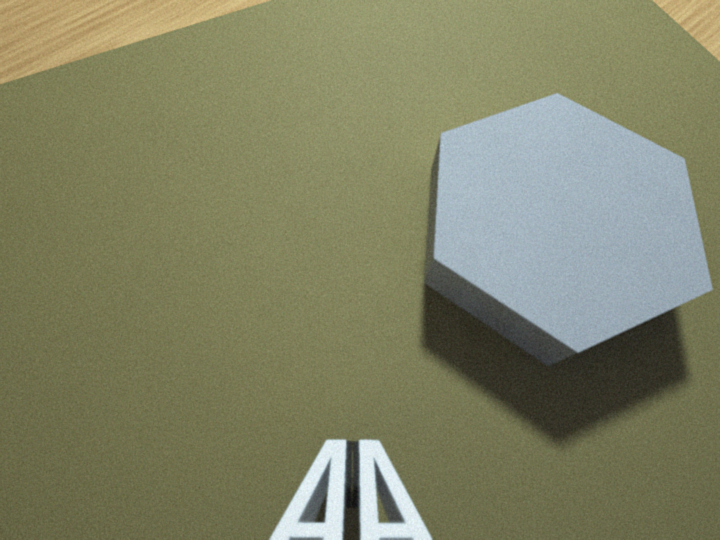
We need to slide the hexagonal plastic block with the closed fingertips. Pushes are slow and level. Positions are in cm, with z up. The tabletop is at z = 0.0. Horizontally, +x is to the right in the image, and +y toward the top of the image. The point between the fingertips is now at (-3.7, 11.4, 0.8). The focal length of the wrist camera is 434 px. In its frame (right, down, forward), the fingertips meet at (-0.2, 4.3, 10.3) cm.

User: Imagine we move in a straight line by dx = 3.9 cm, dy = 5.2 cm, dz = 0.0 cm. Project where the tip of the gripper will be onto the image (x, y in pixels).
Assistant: (488, 252)

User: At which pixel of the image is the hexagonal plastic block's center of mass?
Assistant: (553, 221)

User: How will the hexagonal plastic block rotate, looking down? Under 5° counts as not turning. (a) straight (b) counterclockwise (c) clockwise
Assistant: c
